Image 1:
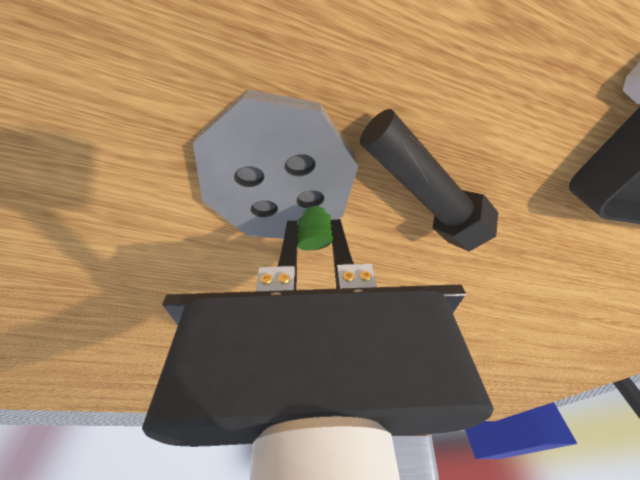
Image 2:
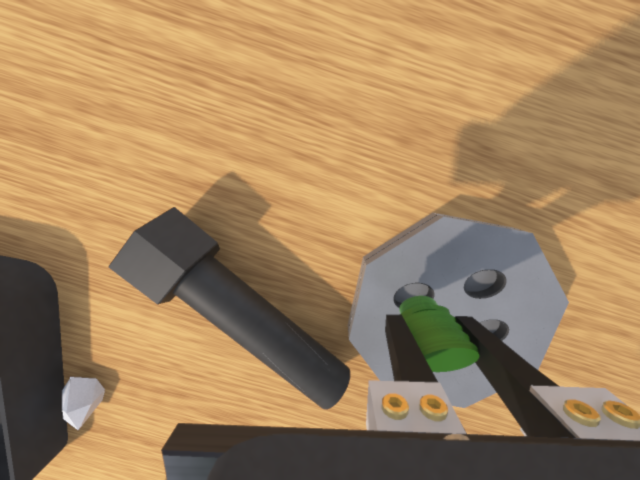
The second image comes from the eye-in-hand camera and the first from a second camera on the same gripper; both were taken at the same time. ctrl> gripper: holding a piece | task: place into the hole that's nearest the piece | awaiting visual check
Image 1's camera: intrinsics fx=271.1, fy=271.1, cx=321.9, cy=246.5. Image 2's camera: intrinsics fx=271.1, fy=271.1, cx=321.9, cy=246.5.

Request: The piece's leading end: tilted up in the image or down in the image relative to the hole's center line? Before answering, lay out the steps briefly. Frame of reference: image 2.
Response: Leading end at (417, 306)
30 mm back along its center line: (446, 358)
If it were straight, that would be at (445, 350)
The difference has a component of 8.0 px down in the image
At about 2.76 px/mm, that's 8.0 / 2.76 = 2.9 mm
Its tail end leans asin(2.9 / 30) = 6° that way, so its leading end points up in the image
=> up
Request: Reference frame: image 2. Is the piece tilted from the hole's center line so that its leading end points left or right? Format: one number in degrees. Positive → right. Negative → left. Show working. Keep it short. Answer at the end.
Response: Leading end at (417, 306)
30 mm back along its center line: (446, 358)
If it were straight, that would be at (445, 350)
The difference has a component of 2.0 px right
At about 3.2 px/mm, that's 2.0 / 3.2 = 0.6 mm
Its tail end leans asin(0.6 / 30) = 1° that way, so its leading end points left
=> -1
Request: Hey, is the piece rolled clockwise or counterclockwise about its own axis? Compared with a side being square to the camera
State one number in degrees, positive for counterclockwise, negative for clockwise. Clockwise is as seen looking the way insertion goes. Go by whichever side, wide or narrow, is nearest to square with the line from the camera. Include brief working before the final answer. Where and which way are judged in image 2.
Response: Across its leading end, its midline runs from (399, 308) to (434, 303)
Square to the camera, that would run from (401, 313) to (433, 298)
So it's rolled about 20° clockwise
=> -20
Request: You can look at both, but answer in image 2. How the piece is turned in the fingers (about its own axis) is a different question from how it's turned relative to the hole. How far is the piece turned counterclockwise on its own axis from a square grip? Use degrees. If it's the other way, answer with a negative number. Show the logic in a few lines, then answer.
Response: Across its leading end, its midline runs from (399, 308) to (434, 303)
Square in the fingers, that would run from (399, 306) to (434, 306)
So it's rolled about 11° counterclockwise
=> 11
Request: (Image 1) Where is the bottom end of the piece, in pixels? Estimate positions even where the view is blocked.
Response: (314, 213)
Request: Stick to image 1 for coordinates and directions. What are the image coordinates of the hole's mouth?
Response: (310, 199)
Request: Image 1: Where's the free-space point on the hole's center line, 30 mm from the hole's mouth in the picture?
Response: (311, 230)
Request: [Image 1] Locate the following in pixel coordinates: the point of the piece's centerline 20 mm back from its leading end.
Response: (314, 231)
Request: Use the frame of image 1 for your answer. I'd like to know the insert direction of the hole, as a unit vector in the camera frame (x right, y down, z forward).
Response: [-0.05, -0.72, 0.69]
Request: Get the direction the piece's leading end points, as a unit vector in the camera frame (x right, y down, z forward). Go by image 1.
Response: [-0.03, -0.65, 0.76]
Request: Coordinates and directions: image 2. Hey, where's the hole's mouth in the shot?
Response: (413, 297)
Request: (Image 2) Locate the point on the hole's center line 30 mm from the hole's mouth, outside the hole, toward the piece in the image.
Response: (437, 333)
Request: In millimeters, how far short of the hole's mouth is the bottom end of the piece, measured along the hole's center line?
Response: 12.4 mm
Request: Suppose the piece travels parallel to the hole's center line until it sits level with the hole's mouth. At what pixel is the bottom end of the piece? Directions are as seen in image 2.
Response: (409, 294)
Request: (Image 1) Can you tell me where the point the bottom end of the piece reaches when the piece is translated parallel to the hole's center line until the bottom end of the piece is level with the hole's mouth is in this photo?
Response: (313, 201)
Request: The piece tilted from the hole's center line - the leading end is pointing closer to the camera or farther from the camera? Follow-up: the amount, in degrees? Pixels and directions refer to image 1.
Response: 6 degrees farther
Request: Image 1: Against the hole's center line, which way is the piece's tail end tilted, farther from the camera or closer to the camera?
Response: closer
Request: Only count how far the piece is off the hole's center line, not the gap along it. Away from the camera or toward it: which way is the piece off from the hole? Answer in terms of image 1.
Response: away
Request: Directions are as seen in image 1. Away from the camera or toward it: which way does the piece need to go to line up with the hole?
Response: toward
